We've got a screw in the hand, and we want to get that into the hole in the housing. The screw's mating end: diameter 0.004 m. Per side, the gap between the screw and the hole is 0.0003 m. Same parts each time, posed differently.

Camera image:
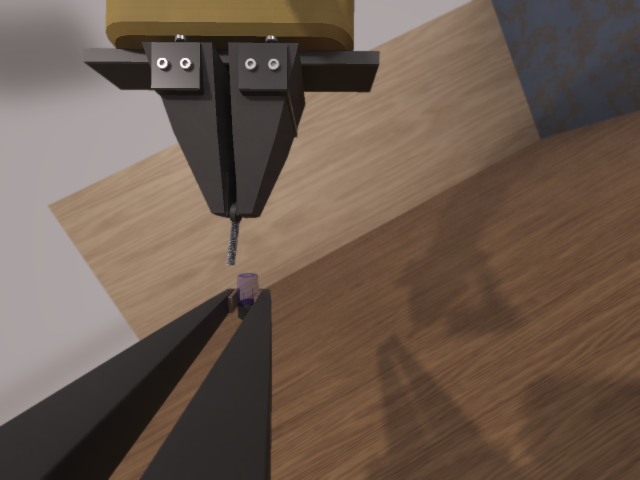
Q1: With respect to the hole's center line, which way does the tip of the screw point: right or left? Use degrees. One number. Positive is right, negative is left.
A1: -8
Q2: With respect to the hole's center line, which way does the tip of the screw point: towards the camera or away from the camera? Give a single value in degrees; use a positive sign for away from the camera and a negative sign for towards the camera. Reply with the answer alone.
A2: 4
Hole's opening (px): (247, 275)
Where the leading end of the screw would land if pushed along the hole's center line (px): (231, 289)

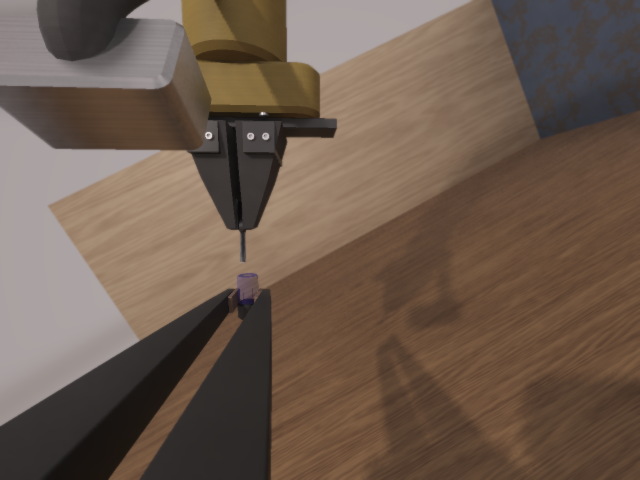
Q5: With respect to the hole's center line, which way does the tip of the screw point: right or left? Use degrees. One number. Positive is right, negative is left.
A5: -1
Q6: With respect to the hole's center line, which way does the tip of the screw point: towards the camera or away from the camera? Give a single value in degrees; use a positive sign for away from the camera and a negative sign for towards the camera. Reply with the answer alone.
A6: 1
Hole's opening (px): (247, 275)
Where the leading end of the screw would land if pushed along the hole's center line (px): (243, 265)

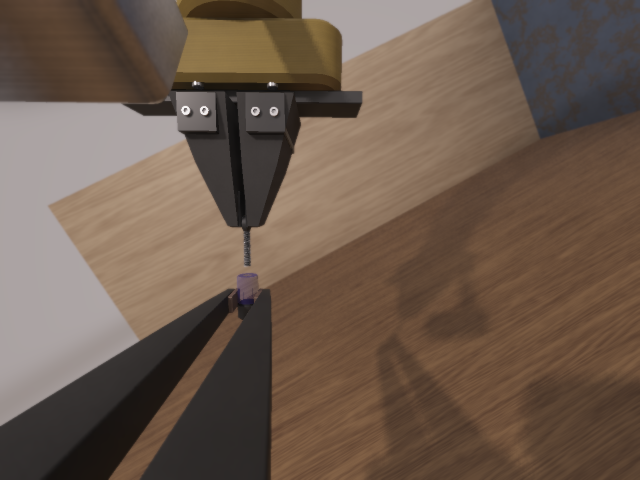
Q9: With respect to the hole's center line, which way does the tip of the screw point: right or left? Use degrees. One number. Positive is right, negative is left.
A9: 0
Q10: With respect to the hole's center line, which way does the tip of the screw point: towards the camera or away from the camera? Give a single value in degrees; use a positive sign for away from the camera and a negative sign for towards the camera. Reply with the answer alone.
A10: 0
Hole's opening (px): (247, 275)
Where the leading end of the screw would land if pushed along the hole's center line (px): (247, 275)
